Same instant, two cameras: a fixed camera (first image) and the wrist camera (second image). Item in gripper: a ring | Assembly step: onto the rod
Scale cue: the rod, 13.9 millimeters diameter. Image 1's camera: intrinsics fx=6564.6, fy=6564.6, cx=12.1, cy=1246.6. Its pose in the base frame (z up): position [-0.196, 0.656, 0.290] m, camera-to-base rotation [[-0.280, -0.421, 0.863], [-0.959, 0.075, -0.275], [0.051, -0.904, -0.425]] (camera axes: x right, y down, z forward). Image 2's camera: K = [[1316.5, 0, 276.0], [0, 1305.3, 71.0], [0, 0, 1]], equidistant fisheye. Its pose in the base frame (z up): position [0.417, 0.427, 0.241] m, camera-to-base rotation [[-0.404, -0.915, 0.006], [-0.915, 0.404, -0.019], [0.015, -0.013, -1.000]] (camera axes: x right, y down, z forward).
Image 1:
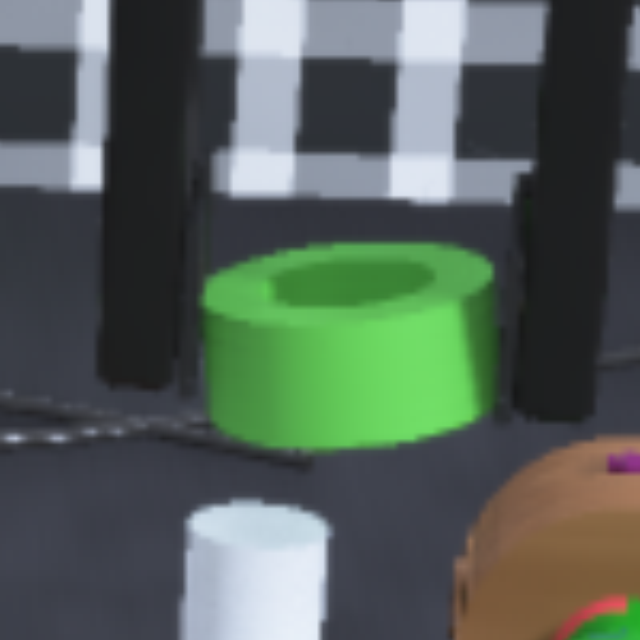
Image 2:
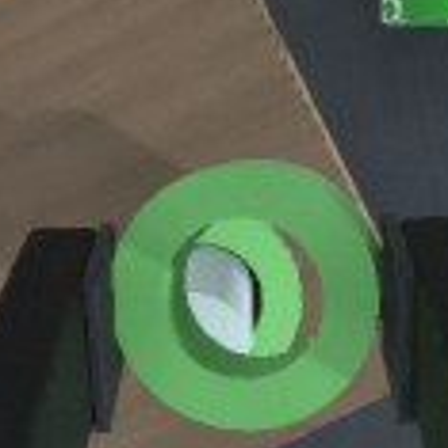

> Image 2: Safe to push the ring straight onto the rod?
No. Swing the ring's back end 8.5 degrees right, pivoting on its leading end. Move the ring 0.81 cm left and 0.97 cm down in the image. Then push it straight on.
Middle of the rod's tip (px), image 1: [258, 525]
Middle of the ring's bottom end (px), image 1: [355, 406]
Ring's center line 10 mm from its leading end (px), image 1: [348, 309]
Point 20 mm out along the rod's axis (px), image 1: [272, 332]
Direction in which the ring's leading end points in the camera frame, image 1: [0.10, 0.91, 0.40]
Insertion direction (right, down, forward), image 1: [-0.05, 0.90, 0.42]
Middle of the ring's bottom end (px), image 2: [259, 282]
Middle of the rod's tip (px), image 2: [194, 346]
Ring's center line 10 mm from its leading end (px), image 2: [246, 295]
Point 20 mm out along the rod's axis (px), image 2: [185, 382]
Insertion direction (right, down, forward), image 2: [-0.01, 0.01, 1.00]
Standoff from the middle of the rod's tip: 1.01 cm
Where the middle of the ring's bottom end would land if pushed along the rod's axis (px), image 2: [259, 270]
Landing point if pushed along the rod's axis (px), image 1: [348, 502]
